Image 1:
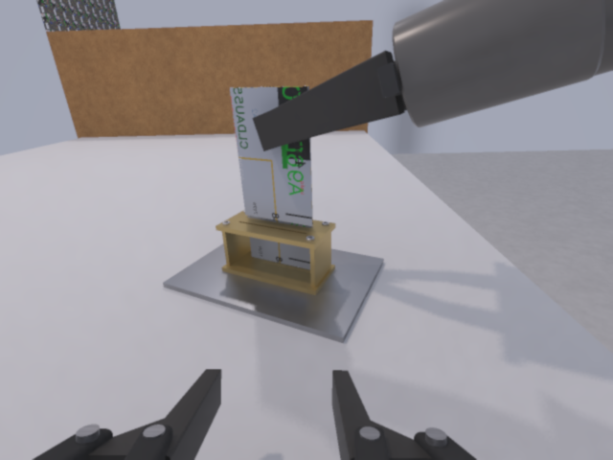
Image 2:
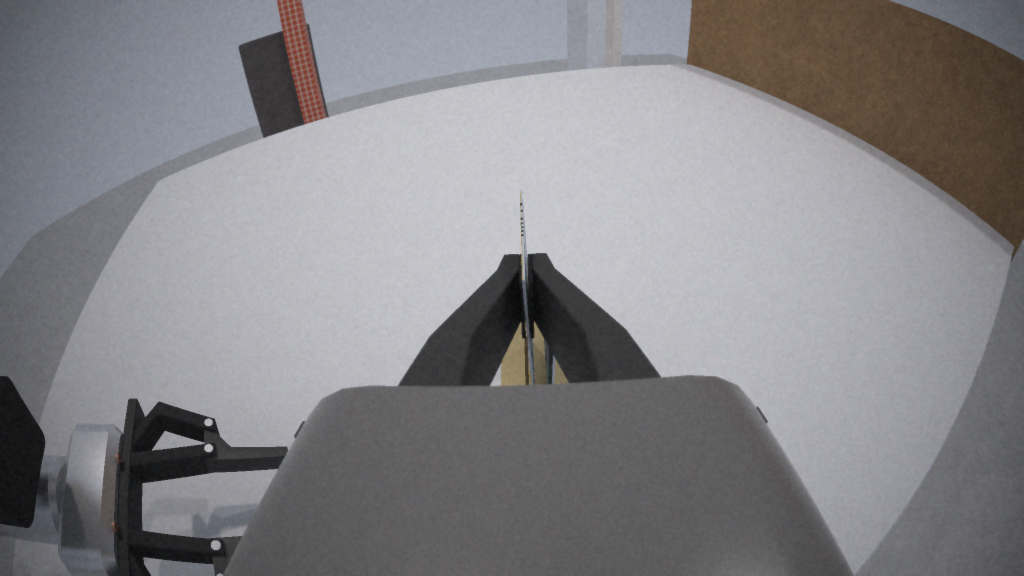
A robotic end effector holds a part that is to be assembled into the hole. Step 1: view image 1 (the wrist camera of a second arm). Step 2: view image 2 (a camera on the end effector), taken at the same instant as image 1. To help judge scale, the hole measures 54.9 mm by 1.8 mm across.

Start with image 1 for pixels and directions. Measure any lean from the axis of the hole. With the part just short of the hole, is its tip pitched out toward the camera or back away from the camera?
Back away from the camera
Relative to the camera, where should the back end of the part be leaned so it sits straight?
Away from the camera
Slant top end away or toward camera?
away
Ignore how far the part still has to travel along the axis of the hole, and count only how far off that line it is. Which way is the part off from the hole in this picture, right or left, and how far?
Right, 4.9 mm
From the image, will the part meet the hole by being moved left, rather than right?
Yes
